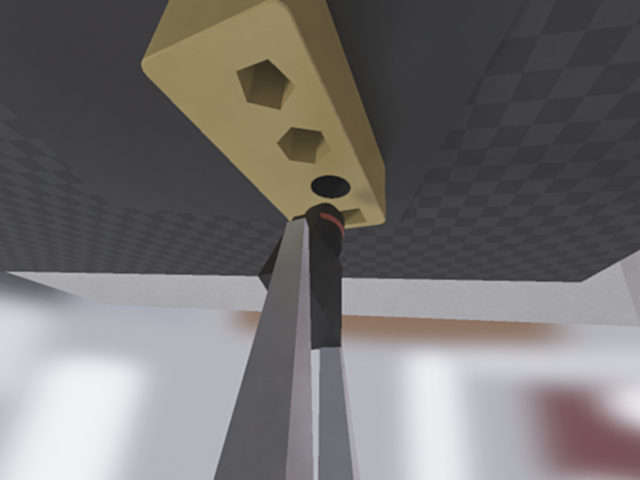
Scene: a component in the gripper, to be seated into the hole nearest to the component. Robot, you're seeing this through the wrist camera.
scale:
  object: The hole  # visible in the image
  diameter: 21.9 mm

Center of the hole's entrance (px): (330, 187)
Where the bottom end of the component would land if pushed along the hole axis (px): (327, 191)
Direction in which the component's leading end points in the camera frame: [0.15, -0.63, 0.76]
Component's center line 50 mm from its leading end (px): (310, 280)
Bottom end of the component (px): (325, 213)

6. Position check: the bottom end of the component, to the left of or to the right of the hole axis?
Left

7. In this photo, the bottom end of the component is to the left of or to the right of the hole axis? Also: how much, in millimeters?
Left, 1 mm
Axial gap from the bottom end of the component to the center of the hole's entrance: 14 mm

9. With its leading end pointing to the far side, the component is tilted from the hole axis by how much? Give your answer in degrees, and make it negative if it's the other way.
26

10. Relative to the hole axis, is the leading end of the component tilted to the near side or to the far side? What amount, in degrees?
Far side, 26°
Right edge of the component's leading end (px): (338, 214)
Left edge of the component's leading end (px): (313, 211)

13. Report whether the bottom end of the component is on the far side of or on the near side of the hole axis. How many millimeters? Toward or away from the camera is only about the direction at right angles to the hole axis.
Far side, 4 mm

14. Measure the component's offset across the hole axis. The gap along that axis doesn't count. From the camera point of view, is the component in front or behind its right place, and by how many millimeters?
Behind, 4 mm
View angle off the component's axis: 34°

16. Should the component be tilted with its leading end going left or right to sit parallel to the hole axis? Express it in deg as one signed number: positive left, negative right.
5

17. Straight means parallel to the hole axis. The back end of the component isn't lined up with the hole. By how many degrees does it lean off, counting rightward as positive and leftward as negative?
-5°
